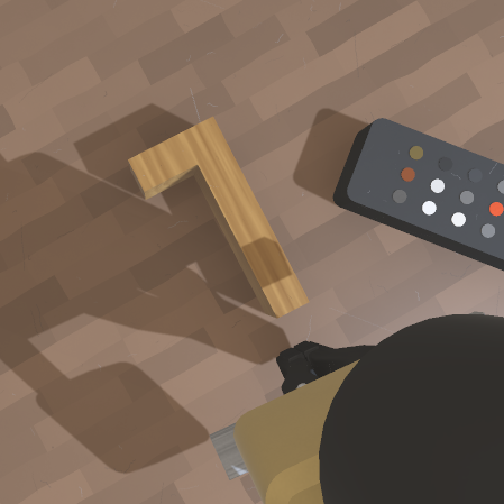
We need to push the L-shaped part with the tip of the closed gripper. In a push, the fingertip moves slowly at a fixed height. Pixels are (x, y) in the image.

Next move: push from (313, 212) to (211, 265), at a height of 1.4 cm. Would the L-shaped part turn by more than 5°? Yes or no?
Yes
